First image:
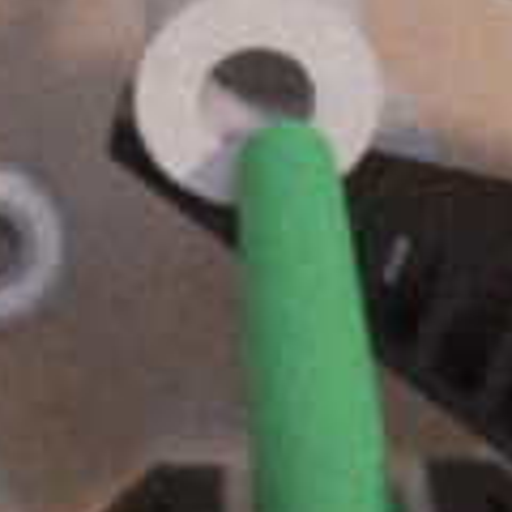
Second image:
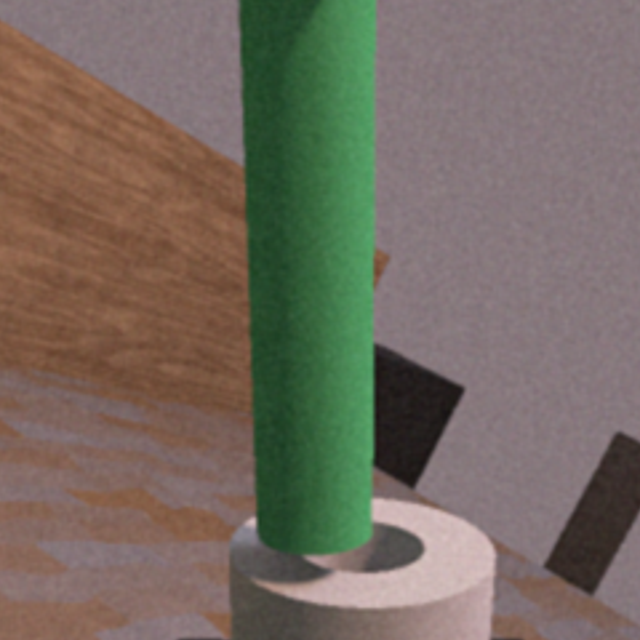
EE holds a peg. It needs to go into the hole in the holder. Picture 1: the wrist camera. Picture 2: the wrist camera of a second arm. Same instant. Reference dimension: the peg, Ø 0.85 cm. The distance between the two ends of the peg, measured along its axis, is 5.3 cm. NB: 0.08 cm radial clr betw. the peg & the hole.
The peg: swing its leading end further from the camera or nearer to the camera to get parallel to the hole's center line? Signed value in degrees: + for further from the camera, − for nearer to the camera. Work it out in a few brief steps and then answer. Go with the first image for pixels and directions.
Leading end at (286, 165)
30 mm back along its center line: (309, 385)
If it were straight, that would be at (307, 377)
The difference has a component of 8.2 px further from the camera
At about 12.37 px/mm, that's 8.2 / 12.37 = 0.7 mm
Its tail end leans asin(0.7 / 30) = 1° that way, so its leading end points nearer to the camera
Answer: 1

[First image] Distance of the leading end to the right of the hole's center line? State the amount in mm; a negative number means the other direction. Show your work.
Leading end at (286, 165), hole at (257, 101)
Gap along the axis ≈ 2.8 mm
Pushed straight in, it lands at (285, 150)
Its miss has a component of 23.4 px to the right
Scale that way ≈ 11.7 px/mm
Offset = 23.4 / 11.7 = 2.0 mm
Answer: 2.0

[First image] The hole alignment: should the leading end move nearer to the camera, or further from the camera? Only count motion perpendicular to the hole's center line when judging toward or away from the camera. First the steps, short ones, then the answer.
The first image: leading end at (286, 165), hole at (257, 101)
The second image: leading end at (314, 530), hole at (360, 545)
Let g be the gap along the axis, d the offset away from the first image's camera, and s the offset to the right in the first image
s ≈ 2.0 mm
In the first image it looks 5.5 mm out along the axis: 0.43 g + 0.9 d - 0.02 s = 5.5
In the second image it looks 0.9 mm out along the axis: 0.91 g - 0.18 d - 0.36 s = 0.9
Solving: g = 2.7 mm, d = 4.8 mm
Answer: Nearer
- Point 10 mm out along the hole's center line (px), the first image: (261, 155)
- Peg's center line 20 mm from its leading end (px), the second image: (310, 257)
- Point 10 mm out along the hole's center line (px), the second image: (363, 422)
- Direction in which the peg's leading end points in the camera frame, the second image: [0.02, 0.96, 0.30]
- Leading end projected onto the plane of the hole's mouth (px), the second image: (314, 565)

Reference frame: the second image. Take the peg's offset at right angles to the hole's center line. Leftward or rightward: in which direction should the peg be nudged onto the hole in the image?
Rightward
